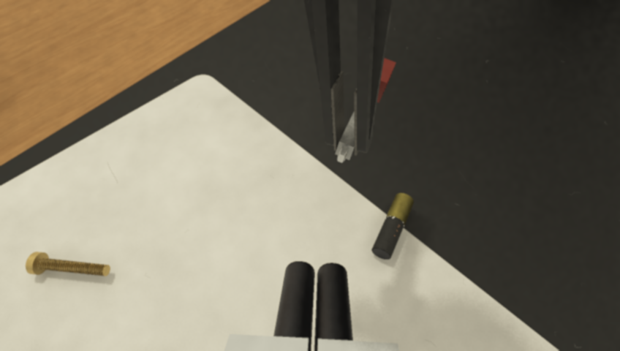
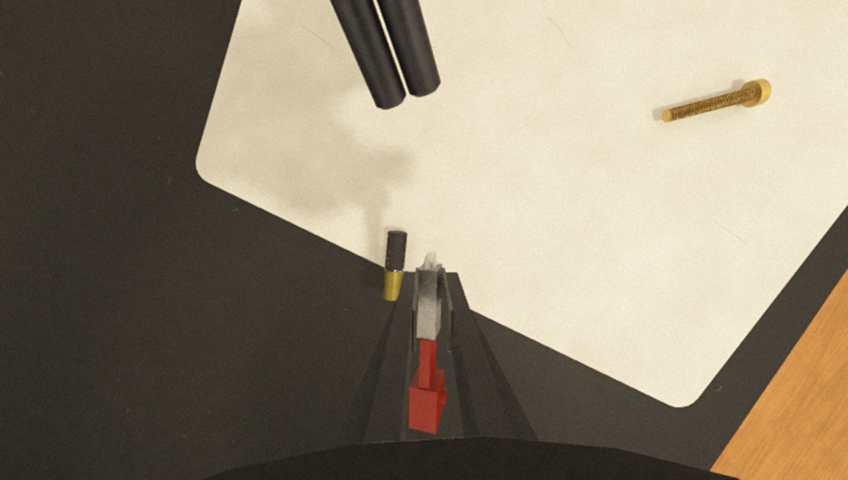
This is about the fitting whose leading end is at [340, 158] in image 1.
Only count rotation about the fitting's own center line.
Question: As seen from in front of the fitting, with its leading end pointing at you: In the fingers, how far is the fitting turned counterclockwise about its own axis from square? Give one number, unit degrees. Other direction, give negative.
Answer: -14

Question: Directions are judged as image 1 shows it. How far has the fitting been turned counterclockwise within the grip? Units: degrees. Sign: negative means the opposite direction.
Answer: -14
